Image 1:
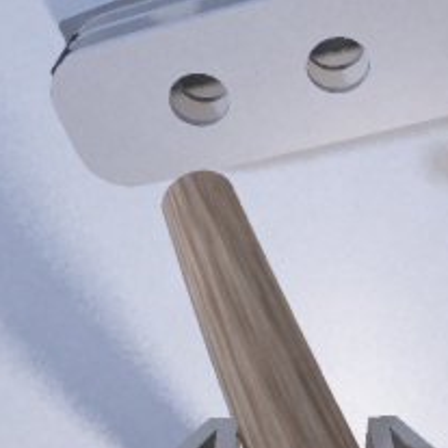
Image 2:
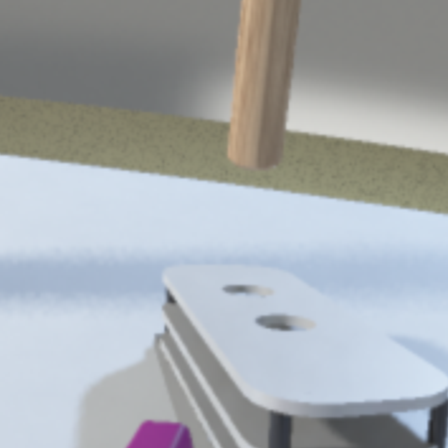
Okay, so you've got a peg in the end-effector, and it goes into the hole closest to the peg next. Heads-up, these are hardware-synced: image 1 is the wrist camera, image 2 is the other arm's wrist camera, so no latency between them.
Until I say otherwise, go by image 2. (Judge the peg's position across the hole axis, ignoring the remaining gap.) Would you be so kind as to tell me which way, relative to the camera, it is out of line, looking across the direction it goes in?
Toward the camera

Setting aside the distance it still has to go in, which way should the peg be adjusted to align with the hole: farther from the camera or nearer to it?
Farther

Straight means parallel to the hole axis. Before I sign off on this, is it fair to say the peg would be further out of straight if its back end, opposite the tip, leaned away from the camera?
No
